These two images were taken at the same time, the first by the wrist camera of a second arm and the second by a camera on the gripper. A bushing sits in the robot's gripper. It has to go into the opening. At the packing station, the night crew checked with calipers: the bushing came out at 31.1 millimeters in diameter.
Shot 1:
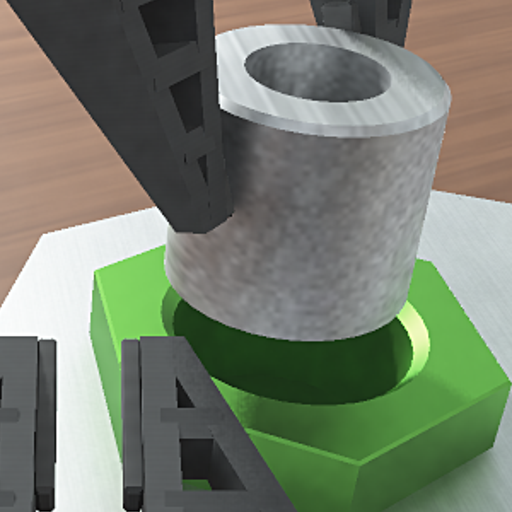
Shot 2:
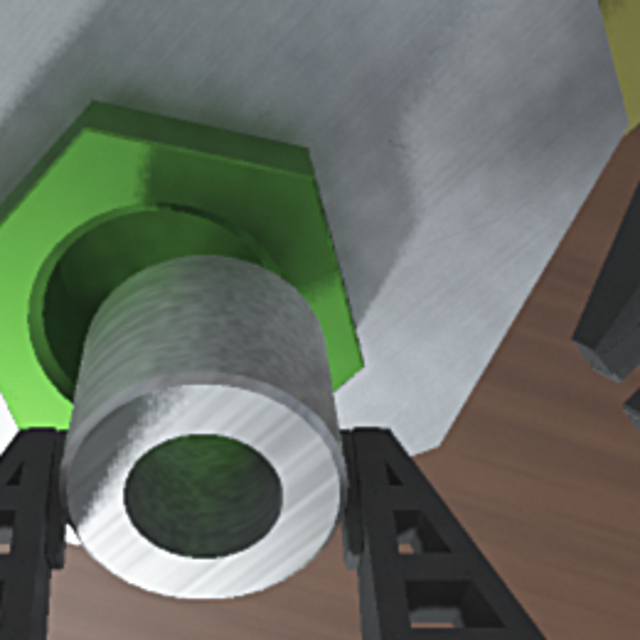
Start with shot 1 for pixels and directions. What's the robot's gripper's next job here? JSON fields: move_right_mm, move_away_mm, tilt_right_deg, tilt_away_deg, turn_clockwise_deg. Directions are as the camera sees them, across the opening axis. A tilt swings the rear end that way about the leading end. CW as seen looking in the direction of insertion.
{"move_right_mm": 2.3, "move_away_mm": 5.8, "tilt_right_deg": 1, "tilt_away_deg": -1, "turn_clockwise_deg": 0}
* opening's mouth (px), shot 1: (294, 322)
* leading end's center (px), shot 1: (285, 272)
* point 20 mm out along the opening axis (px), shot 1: (317, 193)
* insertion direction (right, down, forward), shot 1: [-0.06, 0.83, 0.56]
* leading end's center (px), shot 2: (205, 365)
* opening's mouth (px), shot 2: (160, 327)
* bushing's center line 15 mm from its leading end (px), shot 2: (204, 432)
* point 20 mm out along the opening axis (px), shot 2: (154, 405)
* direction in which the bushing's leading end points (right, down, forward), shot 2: [0.01, -0.55, 0.83]
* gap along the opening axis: 11.1 mm
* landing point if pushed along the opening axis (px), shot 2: (206, 323)
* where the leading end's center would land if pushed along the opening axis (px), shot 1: (273, 342)
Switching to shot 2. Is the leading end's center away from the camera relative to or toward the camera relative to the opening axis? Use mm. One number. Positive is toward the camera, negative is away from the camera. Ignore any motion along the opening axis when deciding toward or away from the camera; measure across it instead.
0.8
